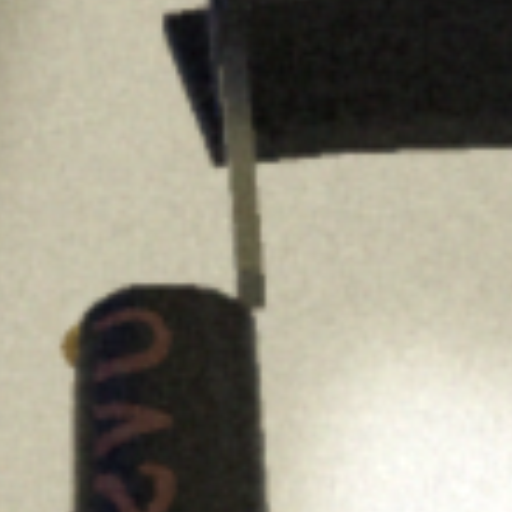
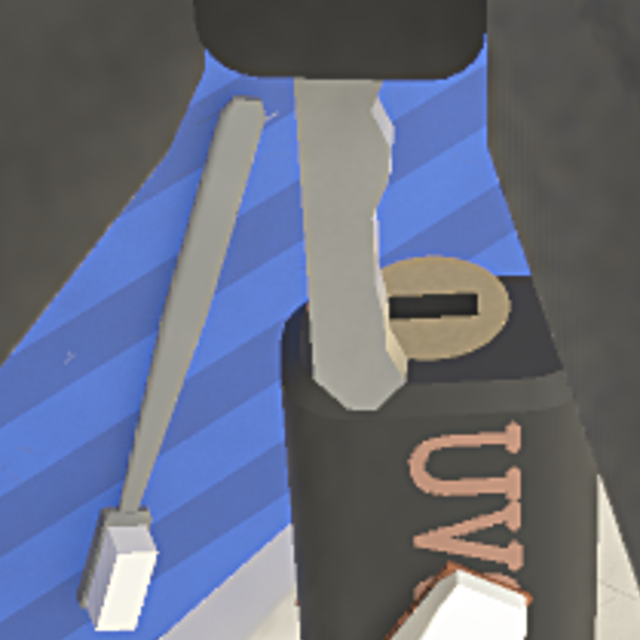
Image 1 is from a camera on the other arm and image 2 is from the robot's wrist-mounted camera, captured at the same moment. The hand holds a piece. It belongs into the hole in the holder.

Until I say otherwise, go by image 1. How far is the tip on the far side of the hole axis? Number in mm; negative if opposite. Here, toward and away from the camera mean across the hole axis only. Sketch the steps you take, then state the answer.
Image 1: tip at (251, 317), hole at (130, 347)
Image 2: tip at (364, 398), hole at (430, 306)
Let g be the gap along the axis, d the offset away from image 1's camera, and s the offset to the right in image 1
s ≈ 11.6 mm
In image 1 it looks 2.6 mm out along the axis: 0.84 g - 0.55 d + 0.02 s = 2.6
In image 2 it looks -5.5 mm across the axis (right is positive): 0.99 d - 0.12 s = -5.5
Solving: g = 0.1 mm, d = -4.1 mm
So: -4.1
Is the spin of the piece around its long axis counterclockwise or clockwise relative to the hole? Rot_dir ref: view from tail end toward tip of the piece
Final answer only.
clockwise
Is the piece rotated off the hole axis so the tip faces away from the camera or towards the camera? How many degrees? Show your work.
Tip at (251, 317)
30 mm back along its center line: (233, 80)
If it were straight, that would be at (233, 80)
The difference has a component of 0.0 px away from the camera
At about 6.39 px/mm, that's 0.0 / 6.39 = 0.0 mm
Its tail end leans asin(0.0 / 30) = 0° that way
So: 0°
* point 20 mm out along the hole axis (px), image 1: (126, 185)
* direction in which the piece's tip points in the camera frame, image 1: [-0.01, 0.86, -0.51]
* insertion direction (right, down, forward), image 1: [-0.01, 0.86, -0.51]
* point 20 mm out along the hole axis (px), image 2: (424, 109)
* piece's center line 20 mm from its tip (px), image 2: (353, 194)
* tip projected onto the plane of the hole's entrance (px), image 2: (364, 400)
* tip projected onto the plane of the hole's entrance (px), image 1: (251, 318)
